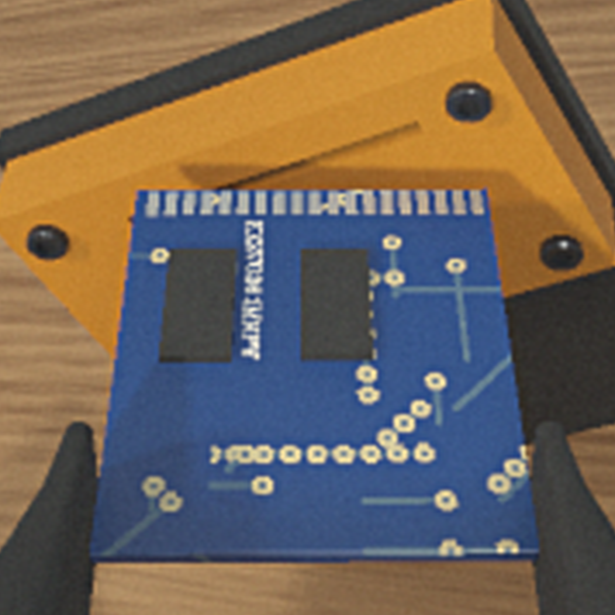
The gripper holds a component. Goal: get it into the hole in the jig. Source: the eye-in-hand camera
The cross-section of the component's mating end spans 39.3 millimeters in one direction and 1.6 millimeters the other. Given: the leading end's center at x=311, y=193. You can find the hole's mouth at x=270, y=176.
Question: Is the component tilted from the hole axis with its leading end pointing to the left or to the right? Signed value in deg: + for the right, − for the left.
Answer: -4

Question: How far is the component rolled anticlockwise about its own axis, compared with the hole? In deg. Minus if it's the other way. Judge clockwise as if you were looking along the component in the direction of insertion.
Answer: -28

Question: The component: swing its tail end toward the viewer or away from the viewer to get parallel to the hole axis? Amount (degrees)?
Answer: Away, 2°

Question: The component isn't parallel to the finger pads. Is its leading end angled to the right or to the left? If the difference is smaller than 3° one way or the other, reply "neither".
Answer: neither

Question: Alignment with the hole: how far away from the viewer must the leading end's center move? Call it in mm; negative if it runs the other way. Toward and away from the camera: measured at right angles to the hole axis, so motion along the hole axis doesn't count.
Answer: 6.1

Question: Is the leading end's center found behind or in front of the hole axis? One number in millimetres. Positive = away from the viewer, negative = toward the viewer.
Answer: -6.1
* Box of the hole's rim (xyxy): [126, 121, 424, 228]
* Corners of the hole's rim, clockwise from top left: x=126, y=217, x=417, y=121, x=424, y=132, x=135, y=228
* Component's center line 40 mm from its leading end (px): x=314, y=508
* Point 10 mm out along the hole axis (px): x=262, y=240
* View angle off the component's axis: 45°
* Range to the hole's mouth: 17.6 cm
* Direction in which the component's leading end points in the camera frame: [-0.01, -0.58, 0.82]
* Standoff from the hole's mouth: 7.8 mm
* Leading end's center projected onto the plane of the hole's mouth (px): x=316, y=144
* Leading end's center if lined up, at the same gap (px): x=264, y=225
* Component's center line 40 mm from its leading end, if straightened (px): x=282, y=516
